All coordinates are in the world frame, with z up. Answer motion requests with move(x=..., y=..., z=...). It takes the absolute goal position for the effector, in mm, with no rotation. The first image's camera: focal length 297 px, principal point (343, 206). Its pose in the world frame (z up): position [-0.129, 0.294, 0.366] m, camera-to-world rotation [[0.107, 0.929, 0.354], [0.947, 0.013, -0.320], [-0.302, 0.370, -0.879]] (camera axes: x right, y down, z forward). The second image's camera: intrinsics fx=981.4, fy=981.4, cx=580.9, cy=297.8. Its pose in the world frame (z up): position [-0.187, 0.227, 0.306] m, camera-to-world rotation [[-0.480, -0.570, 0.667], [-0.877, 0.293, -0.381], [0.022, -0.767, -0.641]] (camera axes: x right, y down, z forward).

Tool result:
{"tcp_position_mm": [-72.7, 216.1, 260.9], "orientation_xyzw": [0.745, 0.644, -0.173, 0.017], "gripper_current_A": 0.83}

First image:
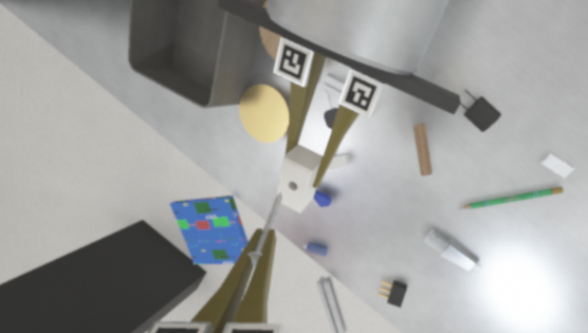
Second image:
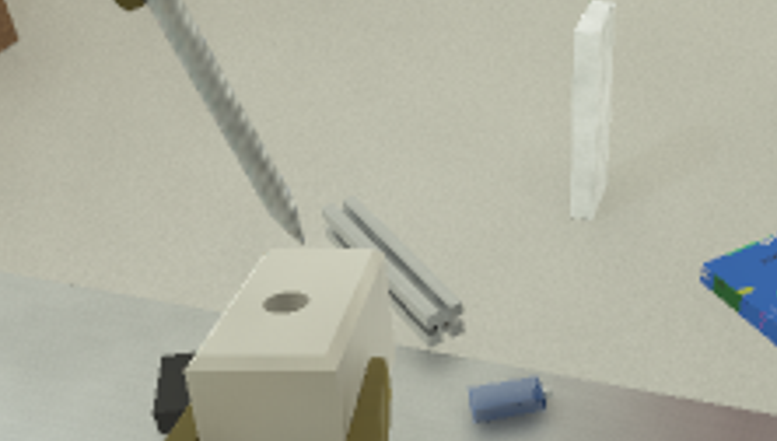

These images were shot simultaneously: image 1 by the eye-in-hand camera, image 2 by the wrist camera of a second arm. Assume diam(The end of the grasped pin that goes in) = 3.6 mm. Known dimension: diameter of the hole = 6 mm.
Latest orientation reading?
[0.745, 0.644, -0.173, 0.017]
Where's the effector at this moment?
[-72.7, 216.1, 260.9]
